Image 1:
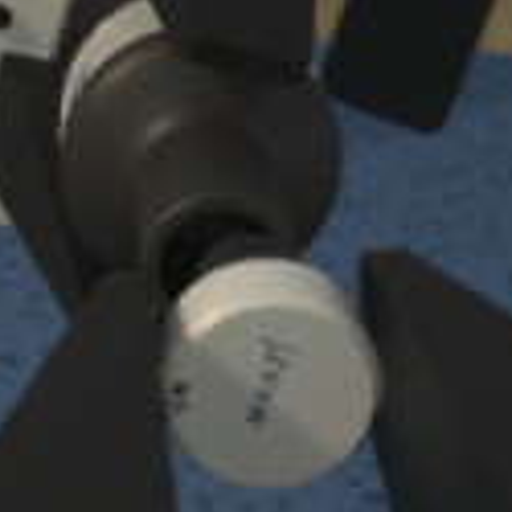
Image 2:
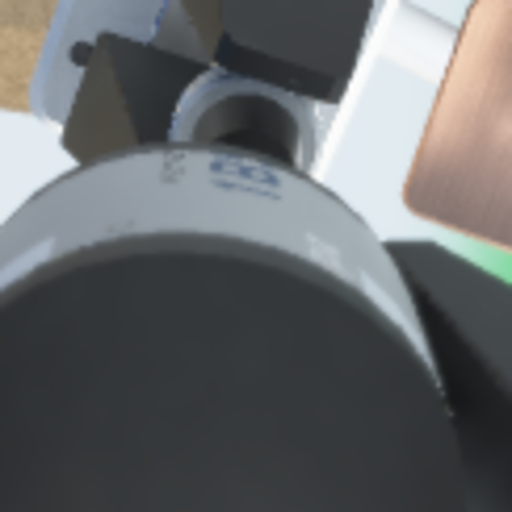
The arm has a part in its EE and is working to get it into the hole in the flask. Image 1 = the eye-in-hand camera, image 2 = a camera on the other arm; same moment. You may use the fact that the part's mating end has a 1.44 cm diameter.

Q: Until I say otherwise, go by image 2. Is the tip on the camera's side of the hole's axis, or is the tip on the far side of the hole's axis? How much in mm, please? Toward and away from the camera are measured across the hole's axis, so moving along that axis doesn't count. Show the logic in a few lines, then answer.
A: Image 2: tip at (245, 179), hole at (185, 230)
Image 1: tip at (250, 288), hole at (220, 268)
Let g be the gap along the axis, d the offset away from image 2's camera, and s the offset to the right in image 2
s ≈ 7.0 mm
In image 2 it looks 6.5 mm out along the axis: 0.34 g - 0.94 d + 0.06 s = 6.5
In image 1 it looks 2.8 mm across the axis (right is positive): -0.87 d + 0.49 s = 2.8
Solving: g = 19.9 mm, d = 0.7 mm
=> far side, 0.7 mm
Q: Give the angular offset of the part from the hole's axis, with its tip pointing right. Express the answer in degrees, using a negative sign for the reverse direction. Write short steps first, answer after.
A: Tip at (245, 179)
20 mm back along its center line: (246, 139)
If it were straight, that would be at (241, 134)
The difference has a component of 4.7 px right
At about 7.55 px/mm, that's 4.7 / 7.55 = 0.6 mm
Its rear end leans asin(0.6 / 20) = 2° that way, so its tip points left
=> -2
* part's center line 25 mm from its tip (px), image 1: (271, 397)
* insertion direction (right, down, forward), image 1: [-0.01, -0.40, 0.92]
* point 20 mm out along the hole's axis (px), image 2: (187, 176)
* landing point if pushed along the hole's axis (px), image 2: (250, 234)
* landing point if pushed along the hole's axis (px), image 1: (234, 215)
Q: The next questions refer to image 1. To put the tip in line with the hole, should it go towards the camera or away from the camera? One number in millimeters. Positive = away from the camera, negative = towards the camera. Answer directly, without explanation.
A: 6.4
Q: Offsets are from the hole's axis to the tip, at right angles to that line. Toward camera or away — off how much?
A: 6.4 mm toward the camera.
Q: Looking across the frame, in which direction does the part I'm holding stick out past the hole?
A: To the right.
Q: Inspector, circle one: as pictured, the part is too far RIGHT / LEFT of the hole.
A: Right
